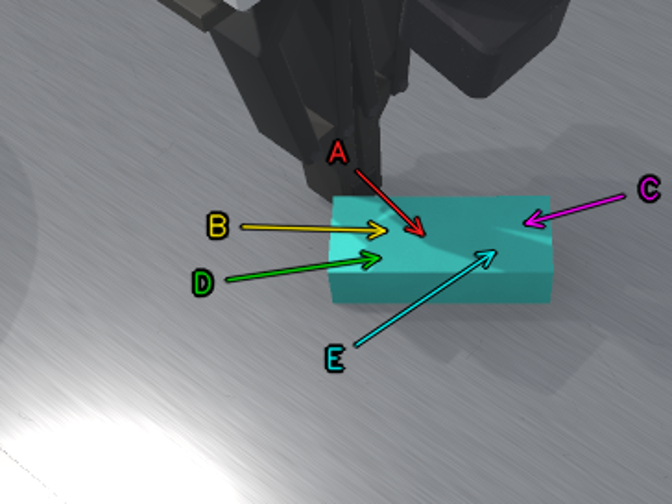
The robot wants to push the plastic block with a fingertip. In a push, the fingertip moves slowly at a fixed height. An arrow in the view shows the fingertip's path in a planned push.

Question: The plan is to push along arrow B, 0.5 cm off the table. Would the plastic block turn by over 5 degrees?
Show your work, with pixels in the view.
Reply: The push goes from (242, 226) to (384, 230).
In the view, it goes mostly right.
The center of mass is at (441, 249). Projected to the push's height, it's at (441, 257).
The push's line passes above the center of mass.
Pushing right, above the center of mass, turns it clockwise.
Answer: Yes
